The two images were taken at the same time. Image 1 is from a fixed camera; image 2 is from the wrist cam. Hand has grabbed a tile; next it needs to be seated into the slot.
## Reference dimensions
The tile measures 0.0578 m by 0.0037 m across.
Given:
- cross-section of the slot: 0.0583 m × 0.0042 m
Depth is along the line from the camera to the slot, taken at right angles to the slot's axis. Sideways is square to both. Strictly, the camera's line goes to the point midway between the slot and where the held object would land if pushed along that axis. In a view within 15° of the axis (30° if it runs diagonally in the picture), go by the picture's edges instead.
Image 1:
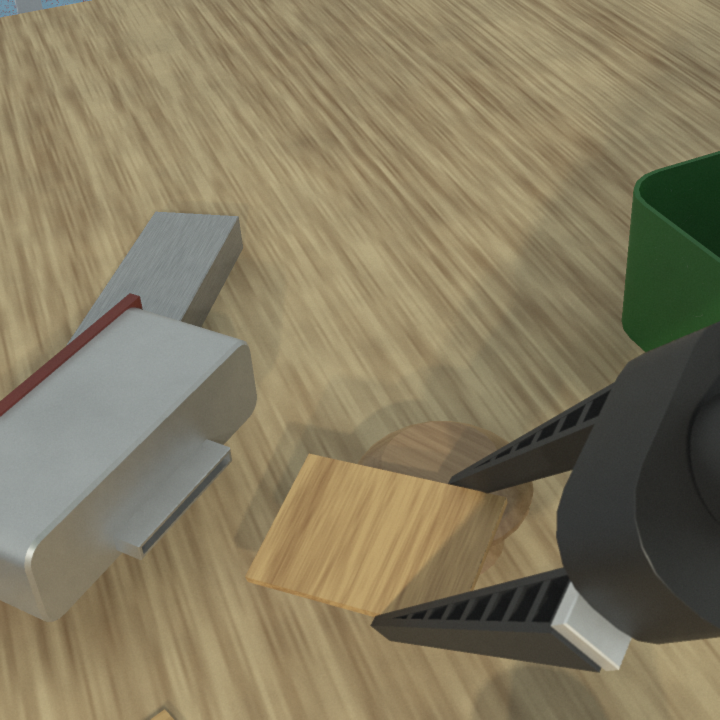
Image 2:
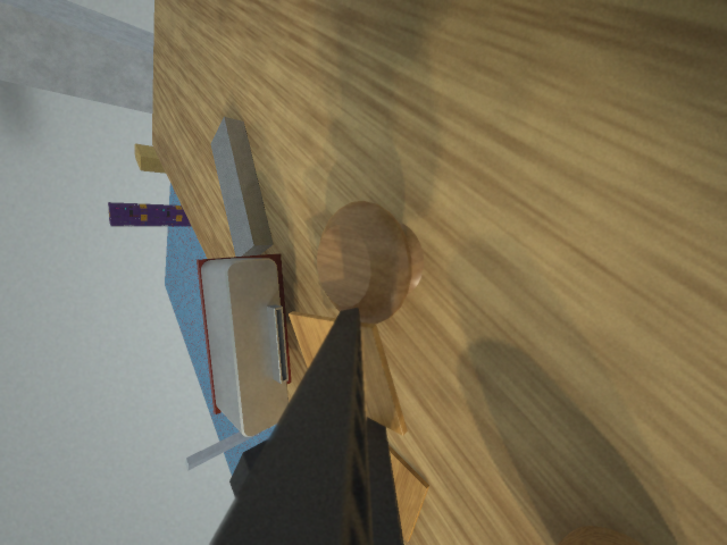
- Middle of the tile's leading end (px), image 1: [279, 515]
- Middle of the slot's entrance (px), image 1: [187, 501]
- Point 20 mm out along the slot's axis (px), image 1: [229, 517]
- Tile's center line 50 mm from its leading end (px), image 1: [397, 545]
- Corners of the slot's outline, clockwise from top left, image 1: [228, 453], [230, 460], [143, 554], [141, 547]
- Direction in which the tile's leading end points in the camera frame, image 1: [-0.90, -0.16, 0.41]
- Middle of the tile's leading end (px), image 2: [304, 351]
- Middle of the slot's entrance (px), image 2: [281, 345]
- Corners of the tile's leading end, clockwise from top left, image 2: [288, 313], [292, 311], [319, 385], [314, 388]
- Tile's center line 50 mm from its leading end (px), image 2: [348, 367]
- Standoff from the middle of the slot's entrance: 0.040 m
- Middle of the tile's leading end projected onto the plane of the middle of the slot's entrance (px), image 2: [276, 339]
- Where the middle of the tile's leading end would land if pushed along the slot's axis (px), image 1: [195, 484]
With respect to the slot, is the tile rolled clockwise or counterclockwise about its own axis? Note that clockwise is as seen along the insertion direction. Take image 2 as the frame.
Counterclockwise
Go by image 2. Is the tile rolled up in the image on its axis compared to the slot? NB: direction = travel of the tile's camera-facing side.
No
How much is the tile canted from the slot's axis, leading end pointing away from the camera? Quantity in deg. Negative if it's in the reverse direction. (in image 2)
5.7
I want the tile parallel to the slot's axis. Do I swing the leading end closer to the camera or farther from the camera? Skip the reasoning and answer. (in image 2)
Closer
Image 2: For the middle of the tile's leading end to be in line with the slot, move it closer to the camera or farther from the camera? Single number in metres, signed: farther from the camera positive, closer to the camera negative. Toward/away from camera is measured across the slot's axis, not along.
0.007
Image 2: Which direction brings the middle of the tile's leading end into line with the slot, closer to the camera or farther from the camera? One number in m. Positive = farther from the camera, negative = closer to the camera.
0.007
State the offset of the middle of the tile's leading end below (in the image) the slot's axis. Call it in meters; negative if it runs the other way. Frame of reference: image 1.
-0.008
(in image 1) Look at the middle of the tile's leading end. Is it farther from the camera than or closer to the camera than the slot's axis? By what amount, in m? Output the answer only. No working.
0.000 m
